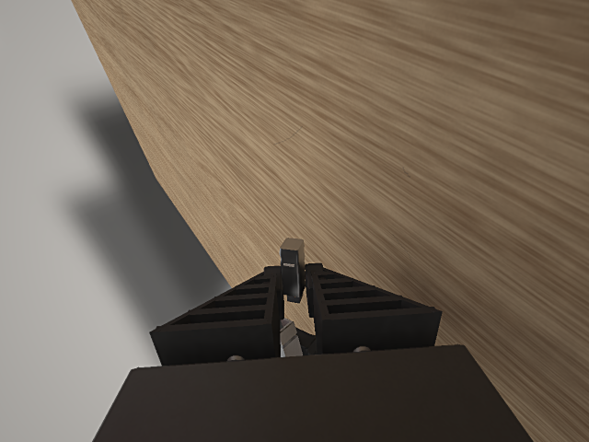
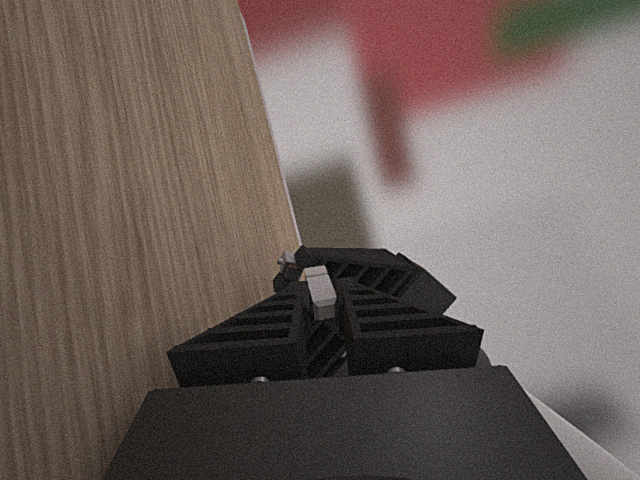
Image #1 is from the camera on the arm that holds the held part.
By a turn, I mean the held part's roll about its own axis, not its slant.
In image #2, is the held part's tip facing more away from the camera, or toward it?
Toward
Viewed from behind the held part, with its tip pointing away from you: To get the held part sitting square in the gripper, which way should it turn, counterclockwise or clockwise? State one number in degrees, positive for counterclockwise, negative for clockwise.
19.5
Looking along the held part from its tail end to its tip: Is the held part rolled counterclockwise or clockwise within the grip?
Clockwise
